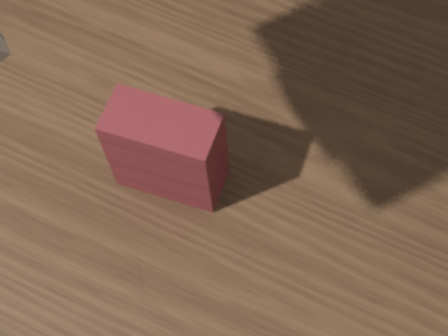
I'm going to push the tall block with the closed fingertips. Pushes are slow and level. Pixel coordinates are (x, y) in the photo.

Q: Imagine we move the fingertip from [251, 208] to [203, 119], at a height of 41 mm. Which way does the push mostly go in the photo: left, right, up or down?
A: up

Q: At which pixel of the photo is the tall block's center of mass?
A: [167, 151]

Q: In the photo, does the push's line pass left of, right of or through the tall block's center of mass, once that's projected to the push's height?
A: Right of it

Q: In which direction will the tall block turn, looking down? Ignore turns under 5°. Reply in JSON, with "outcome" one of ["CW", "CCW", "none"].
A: {"outcome": "CCW"}
